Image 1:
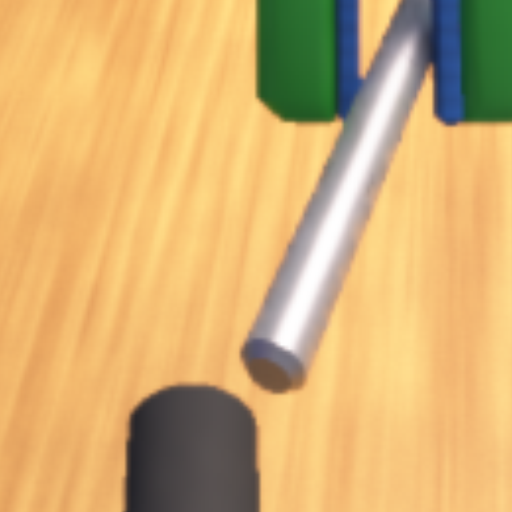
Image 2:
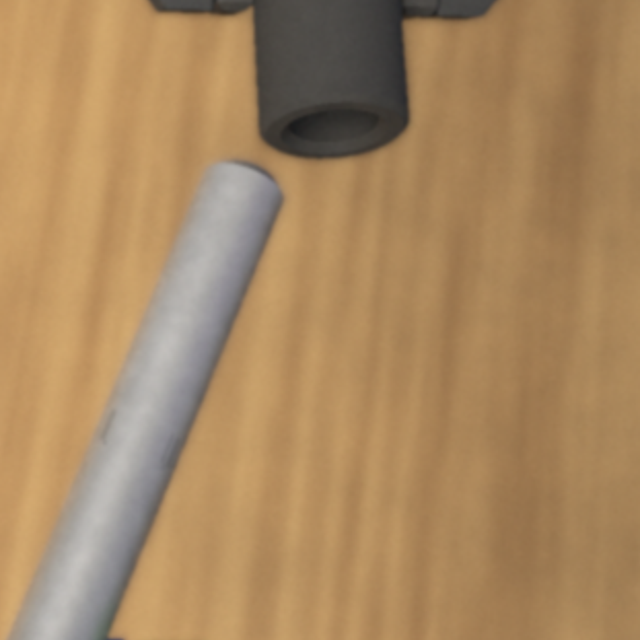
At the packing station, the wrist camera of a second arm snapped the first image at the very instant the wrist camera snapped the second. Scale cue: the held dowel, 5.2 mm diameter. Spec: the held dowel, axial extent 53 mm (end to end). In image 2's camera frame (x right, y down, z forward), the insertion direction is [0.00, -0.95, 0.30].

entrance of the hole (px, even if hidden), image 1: [192, 422]
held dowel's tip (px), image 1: [268, 375]
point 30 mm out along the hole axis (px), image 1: [194, 118]
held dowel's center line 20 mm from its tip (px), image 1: [350, 183]
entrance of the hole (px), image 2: [334, 132]
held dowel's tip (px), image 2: [248, 174]
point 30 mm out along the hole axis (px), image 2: [364, 614]
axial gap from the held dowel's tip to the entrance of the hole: 0.33 cm
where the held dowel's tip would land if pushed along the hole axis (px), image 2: [246, 125]
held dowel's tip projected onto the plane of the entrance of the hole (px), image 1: [270, 417]

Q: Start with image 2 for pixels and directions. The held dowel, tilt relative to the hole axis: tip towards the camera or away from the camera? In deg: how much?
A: 6 degrees away

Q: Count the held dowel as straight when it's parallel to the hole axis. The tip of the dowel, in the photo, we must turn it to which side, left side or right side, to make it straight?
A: left

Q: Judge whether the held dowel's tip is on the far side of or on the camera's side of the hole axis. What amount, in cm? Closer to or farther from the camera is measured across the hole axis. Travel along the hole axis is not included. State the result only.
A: 0.20 cm to the camera's side
